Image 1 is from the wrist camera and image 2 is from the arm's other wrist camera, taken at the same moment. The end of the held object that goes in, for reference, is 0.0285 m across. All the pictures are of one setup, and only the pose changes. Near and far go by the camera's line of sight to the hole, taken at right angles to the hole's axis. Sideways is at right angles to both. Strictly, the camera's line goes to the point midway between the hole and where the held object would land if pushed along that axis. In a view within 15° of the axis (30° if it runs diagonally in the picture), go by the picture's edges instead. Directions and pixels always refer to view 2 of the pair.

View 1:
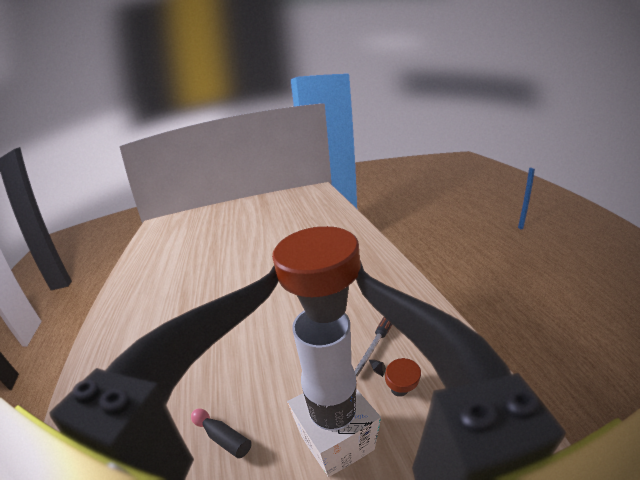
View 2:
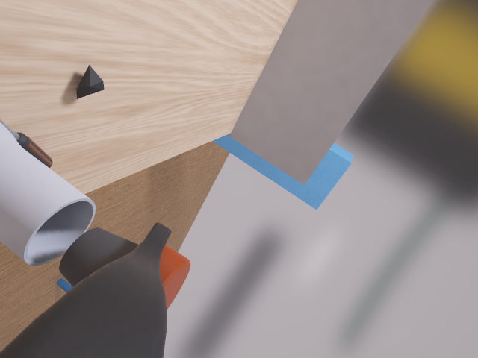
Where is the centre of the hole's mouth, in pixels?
[63, 231]

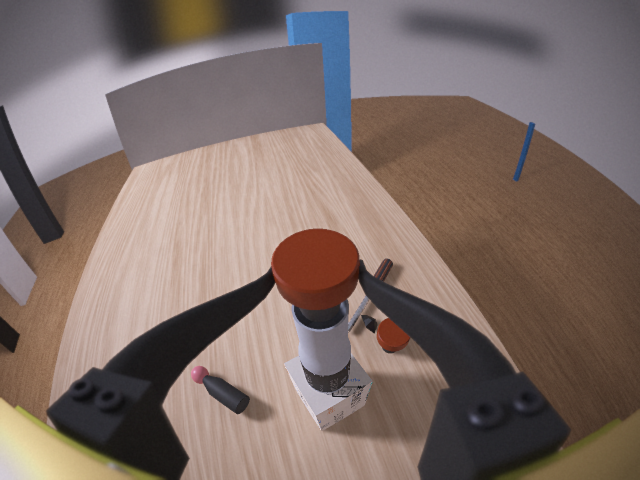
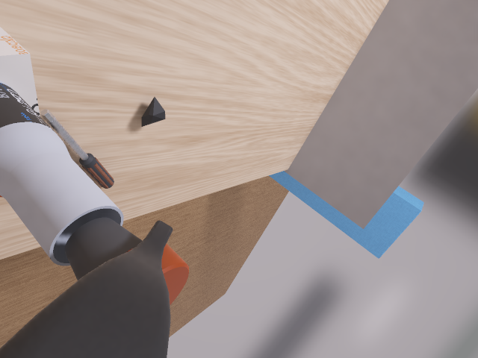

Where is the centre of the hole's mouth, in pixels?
[89, 236]

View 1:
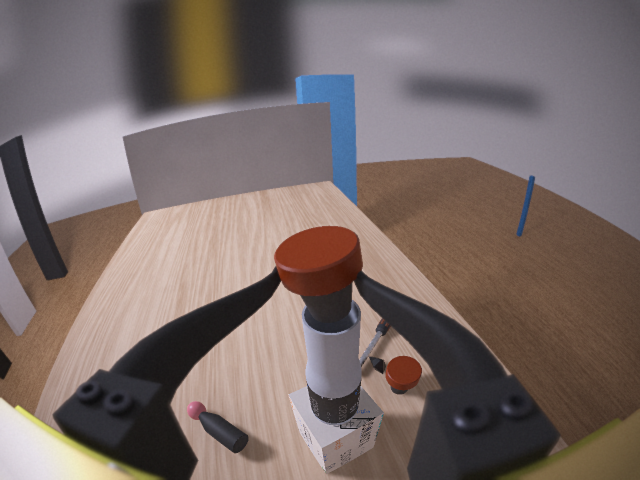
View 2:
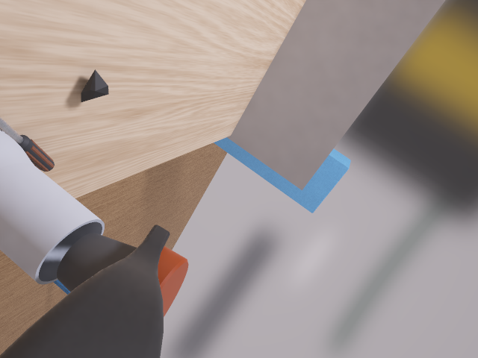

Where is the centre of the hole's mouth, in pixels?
[73, 251]

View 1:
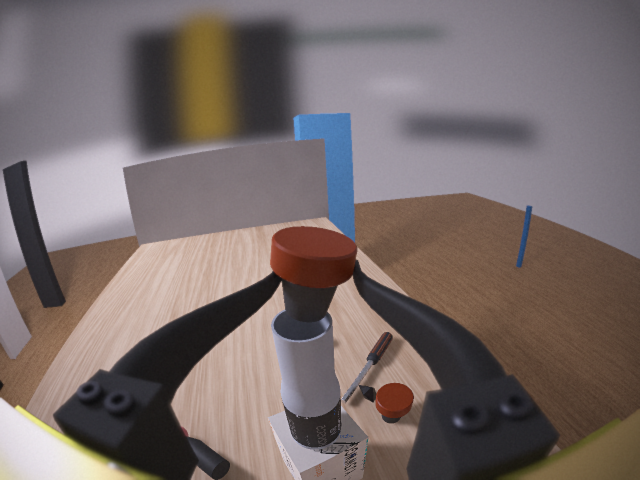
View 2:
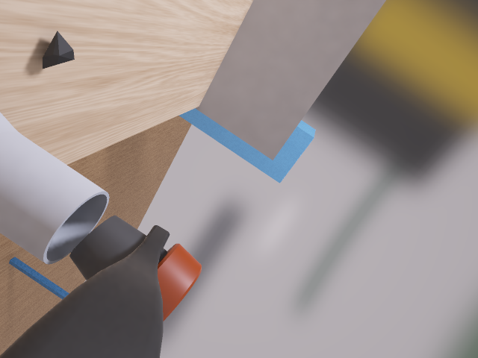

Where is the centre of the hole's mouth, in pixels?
[79, 227]

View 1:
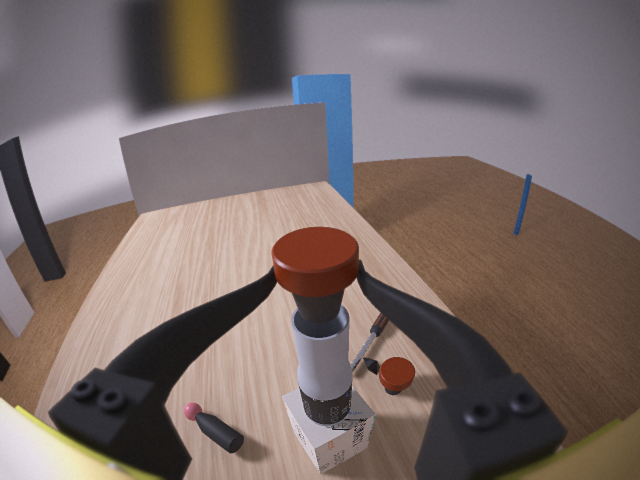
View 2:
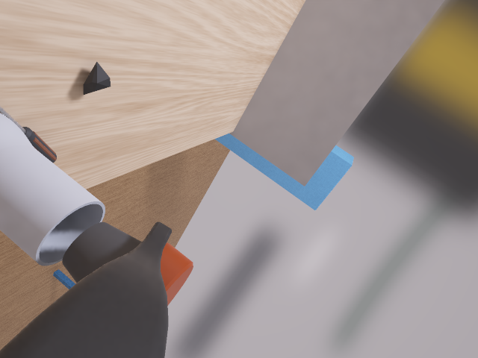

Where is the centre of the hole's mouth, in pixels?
[73, 233]
